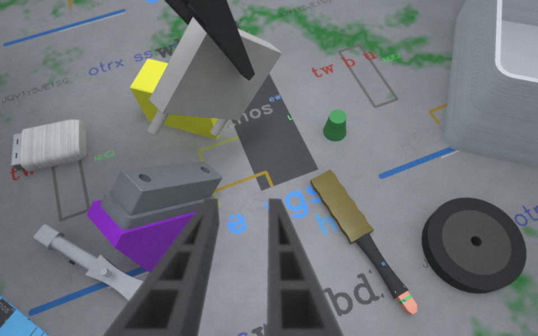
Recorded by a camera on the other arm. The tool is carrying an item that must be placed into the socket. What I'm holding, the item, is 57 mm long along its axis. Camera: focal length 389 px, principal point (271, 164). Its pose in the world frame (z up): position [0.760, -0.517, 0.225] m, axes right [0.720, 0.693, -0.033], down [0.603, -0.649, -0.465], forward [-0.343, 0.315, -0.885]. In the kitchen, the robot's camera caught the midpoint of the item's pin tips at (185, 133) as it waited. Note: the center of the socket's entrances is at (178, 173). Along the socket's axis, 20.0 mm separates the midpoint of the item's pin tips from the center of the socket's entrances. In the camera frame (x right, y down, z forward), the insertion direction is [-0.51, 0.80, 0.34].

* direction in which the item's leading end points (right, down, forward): [-0.55, 0.76, 0.35]
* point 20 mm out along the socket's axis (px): (195, 141)
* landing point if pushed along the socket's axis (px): (169, 165)
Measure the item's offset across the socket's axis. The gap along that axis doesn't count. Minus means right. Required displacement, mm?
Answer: -5.9 mm
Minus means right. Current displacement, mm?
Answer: 5.9 mm
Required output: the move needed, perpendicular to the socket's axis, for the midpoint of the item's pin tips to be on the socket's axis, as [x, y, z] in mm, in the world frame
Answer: [7.0, 0.1, -0.1]
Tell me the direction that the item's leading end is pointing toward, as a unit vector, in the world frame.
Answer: [-0.06, -0.76, -0.65]
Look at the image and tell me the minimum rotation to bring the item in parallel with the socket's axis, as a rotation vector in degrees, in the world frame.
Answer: [0, -2, 2]
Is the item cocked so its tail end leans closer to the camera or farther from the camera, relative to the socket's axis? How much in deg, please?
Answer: closer, 2°
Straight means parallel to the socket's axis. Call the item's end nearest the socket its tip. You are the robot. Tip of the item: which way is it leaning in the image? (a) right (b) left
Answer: b
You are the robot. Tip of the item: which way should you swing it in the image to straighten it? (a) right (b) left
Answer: a
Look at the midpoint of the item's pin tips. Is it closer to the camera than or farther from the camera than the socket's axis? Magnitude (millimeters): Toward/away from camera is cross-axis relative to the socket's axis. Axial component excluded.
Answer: farther, 3.8 mm
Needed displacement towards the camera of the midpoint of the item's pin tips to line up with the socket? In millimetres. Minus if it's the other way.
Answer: 3.8
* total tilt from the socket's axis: 3°
